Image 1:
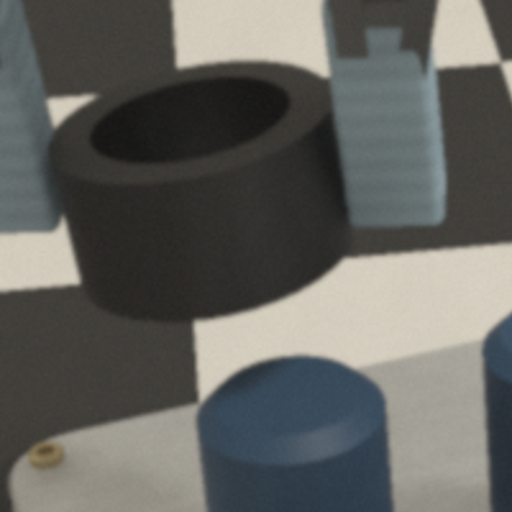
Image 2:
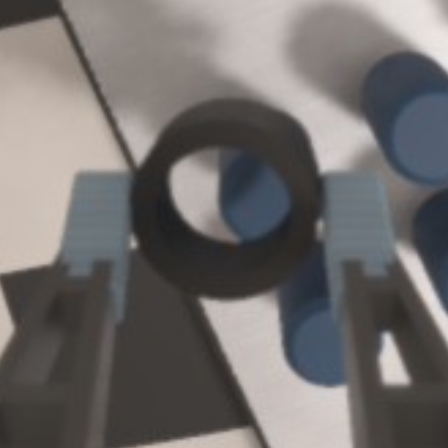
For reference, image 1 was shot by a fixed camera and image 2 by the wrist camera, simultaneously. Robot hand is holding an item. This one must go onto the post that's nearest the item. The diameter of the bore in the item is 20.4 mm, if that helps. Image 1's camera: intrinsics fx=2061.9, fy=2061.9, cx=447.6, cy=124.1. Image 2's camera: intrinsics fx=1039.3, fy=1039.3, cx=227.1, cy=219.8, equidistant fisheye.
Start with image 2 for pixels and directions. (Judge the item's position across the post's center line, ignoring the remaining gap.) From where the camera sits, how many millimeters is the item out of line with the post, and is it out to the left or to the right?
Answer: 6.5 mm, to the left
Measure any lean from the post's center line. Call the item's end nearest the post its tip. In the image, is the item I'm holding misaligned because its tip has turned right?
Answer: Yes
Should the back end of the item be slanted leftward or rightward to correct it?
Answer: It should be slanted rightward.
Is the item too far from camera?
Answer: No
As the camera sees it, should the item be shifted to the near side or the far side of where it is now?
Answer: the far side
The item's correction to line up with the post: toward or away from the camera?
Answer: Away
